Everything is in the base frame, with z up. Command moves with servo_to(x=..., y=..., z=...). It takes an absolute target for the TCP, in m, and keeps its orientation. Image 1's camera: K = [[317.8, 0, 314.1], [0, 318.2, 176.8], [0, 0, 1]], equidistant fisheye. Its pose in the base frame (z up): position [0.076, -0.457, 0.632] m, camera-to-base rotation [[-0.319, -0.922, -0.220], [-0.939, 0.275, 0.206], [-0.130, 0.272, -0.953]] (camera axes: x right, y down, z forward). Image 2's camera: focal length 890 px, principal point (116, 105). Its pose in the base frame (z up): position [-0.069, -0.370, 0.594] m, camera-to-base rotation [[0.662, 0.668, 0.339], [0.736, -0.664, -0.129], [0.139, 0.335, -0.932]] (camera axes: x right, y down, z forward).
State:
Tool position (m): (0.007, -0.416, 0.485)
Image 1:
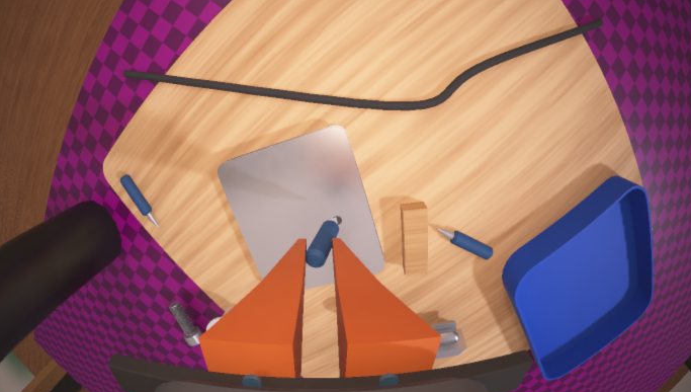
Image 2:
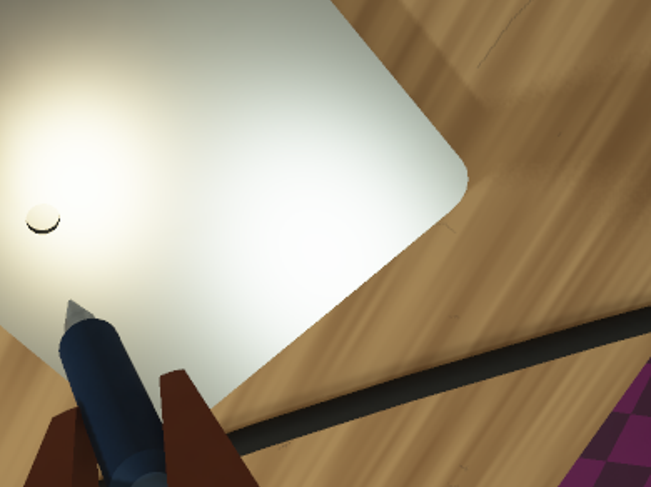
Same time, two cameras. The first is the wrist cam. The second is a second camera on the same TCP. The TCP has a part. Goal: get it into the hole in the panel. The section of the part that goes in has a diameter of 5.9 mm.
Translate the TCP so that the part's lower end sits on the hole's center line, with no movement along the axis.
servo_to(x=-0.002, y=-0.413, z=0.485)
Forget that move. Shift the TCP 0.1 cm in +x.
servo_to(x=0.008, y=-0.416, z=0.485)
